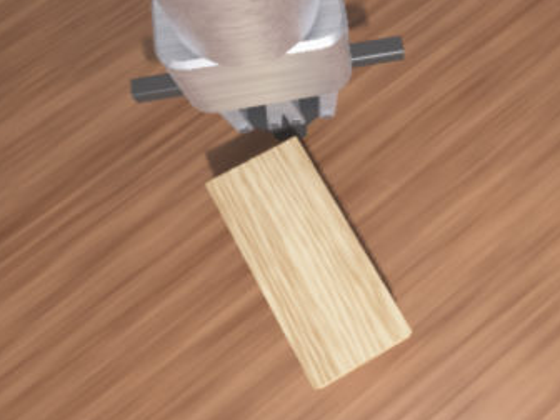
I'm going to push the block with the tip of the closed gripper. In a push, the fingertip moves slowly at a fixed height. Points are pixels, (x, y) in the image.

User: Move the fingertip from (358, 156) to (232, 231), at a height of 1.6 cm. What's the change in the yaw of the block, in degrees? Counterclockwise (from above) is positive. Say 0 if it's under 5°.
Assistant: 53
